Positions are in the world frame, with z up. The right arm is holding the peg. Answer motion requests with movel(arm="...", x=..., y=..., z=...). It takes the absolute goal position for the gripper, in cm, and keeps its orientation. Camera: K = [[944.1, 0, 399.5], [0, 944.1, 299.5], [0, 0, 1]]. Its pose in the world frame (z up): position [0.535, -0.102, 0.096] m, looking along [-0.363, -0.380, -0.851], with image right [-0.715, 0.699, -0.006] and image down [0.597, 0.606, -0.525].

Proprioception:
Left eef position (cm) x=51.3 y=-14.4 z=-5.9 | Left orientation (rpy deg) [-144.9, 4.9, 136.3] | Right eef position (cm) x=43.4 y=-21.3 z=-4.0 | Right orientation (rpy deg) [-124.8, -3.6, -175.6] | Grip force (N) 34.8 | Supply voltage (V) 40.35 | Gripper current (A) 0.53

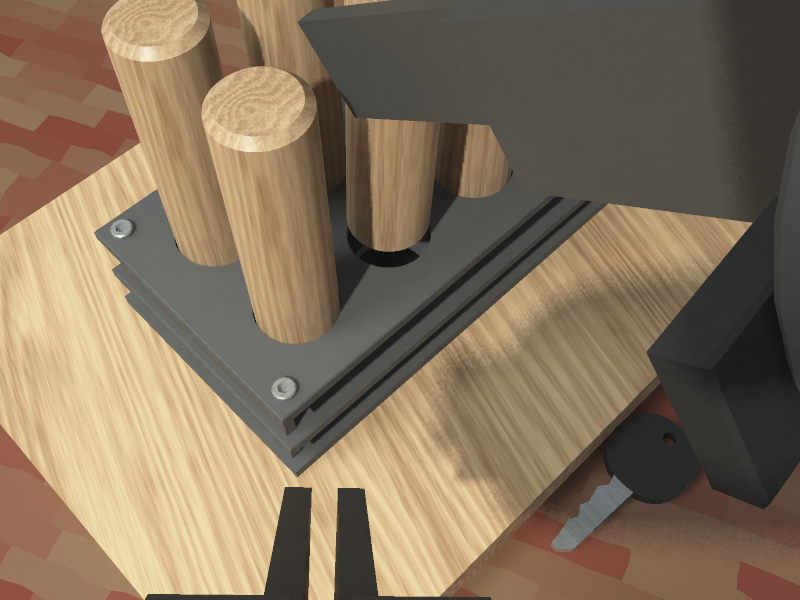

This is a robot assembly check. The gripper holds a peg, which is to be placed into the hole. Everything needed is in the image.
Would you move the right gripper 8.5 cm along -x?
movel(arm="right", x=34.9, y=-21.3, z=-4.0)
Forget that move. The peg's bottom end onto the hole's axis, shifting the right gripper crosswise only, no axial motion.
movel(arm="right", x=43.5, y=-21.2, z=-4.0)
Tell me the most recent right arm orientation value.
[-124.8, -3.6, -175.6]
